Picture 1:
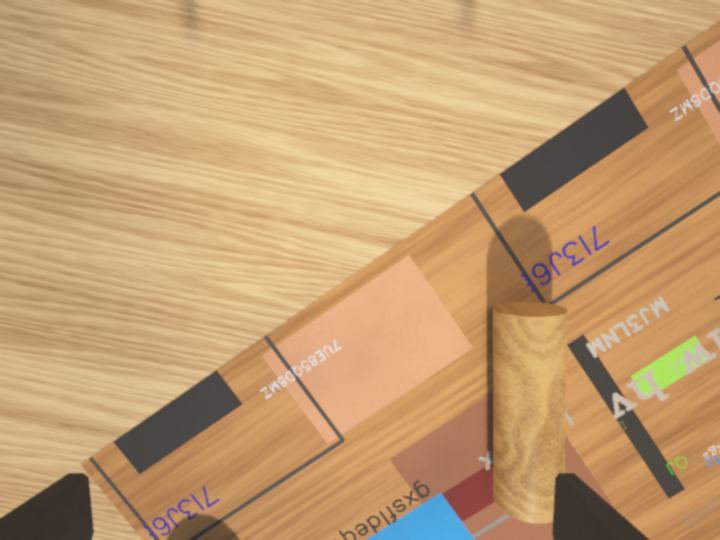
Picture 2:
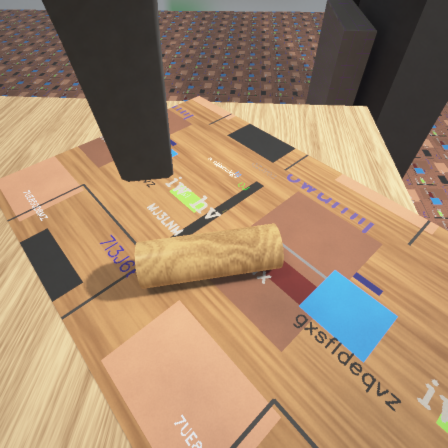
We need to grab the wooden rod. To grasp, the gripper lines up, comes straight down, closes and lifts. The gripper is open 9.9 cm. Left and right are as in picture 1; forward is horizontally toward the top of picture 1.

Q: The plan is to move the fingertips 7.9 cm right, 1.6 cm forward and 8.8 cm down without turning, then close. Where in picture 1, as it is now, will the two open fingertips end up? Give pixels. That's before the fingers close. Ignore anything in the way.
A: [414, 326] and [655, 325]

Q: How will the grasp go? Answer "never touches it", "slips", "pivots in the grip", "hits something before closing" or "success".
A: success

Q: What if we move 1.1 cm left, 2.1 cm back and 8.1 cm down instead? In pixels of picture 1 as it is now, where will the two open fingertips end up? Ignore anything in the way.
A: [193, 419] and [435, 419]
